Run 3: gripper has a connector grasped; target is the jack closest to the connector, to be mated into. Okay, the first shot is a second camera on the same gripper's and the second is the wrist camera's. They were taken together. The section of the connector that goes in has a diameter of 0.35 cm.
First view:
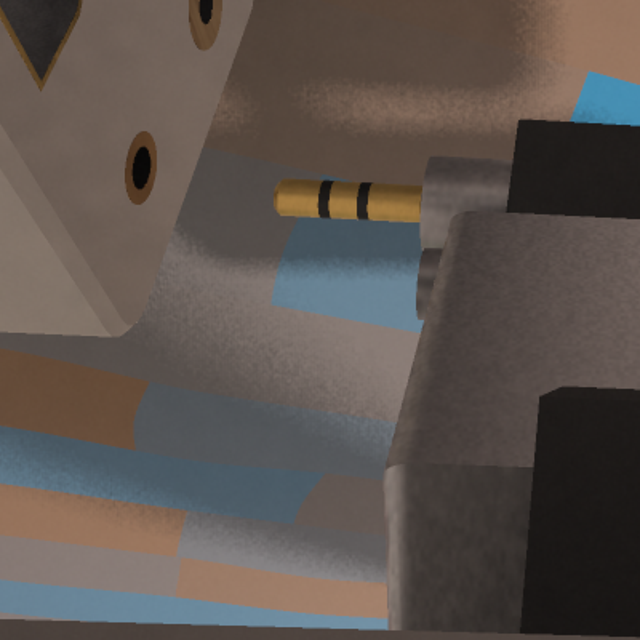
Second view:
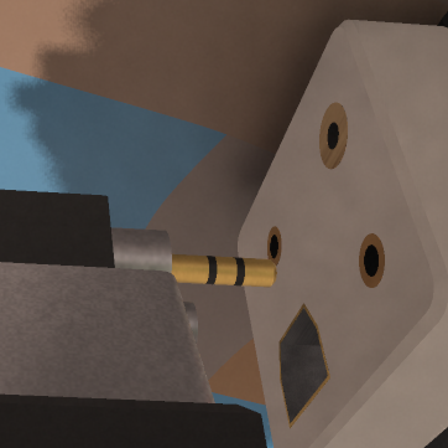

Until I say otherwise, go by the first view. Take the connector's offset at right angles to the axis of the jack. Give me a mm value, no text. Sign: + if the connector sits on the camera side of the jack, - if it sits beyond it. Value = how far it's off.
2
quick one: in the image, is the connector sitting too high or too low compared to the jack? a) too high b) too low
b
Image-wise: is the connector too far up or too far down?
Too far down
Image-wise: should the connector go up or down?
Up
